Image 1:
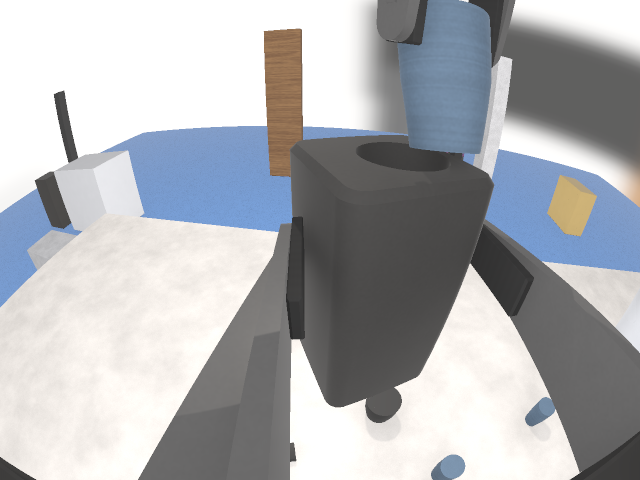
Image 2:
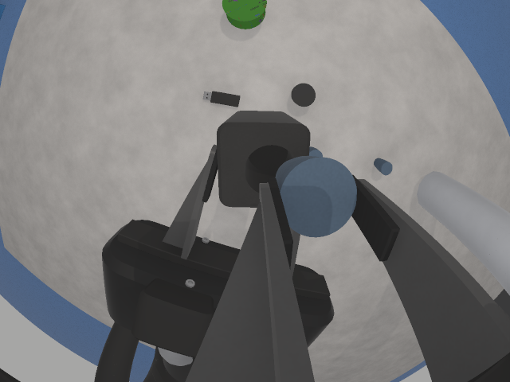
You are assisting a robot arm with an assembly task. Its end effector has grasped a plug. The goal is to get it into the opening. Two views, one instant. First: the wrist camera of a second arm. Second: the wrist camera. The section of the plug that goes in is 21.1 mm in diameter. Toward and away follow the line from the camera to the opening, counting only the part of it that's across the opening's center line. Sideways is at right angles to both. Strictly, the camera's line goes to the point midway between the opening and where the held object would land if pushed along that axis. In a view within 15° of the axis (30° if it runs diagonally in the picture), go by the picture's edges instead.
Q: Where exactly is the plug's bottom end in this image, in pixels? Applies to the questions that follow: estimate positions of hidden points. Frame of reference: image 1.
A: (444, 149)

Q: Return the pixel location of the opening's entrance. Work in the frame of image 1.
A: (403, 154)

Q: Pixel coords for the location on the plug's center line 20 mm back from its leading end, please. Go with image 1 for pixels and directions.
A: (445, 64)

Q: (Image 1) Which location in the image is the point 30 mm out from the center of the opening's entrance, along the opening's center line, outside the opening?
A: (413, 19)

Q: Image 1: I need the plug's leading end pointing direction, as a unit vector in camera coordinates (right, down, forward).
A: [0.03, 0.93, 0.37]

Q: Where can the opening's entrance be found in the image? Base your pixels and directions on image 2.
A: (271, 171)

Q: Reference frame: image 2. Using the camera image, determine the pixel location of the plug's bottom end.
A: (295, 179)

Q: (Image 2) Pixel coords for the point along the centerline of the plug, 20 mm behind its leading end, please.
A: (308, 189)

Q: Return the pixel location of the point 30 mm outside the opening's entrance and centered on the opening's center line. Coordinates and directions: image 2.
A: (277, 205)

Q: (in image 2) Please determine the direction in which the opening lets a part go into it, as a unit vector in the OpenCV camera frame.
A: [0.03, -0.39, 0.92]

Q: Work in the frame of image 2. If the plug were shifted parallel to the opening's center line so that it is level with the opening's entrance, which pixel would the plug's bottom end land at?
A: (295, 178)

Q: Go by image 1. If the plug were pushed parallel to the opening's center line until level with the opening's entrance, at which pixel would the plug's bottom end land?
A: (443, 156)

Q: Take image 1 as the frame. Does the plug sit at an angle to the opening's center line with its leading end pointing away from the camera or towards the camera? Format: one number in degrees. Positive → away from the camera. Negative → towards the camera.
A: -10

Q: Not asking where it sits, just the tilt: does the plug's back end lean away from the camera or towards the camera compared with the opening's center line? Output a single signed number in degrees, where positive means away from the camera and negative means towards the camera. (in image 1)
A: 10

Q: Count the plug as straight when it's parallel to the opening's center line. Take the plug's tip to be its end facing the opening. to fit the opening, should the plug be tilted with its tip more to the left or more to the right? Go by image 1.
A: left

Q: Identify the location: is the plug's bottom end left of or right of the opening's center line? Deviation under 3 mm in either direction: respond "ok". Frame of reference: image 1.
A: right

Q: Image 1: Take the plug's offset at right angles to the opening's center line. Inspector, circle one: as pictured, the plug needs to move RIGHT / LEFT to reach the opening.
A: Left

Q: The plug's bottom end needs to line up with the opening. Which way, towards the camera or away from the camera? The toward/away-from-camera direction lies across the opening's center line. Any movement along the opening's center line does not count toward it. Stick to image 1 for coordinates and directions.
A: towards

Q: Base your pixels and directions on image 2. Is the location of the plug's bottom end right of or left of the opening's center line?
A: right

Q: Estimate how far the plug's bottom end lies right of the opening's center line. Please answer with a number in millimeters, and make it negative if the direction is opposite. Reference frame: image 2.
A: 8.5
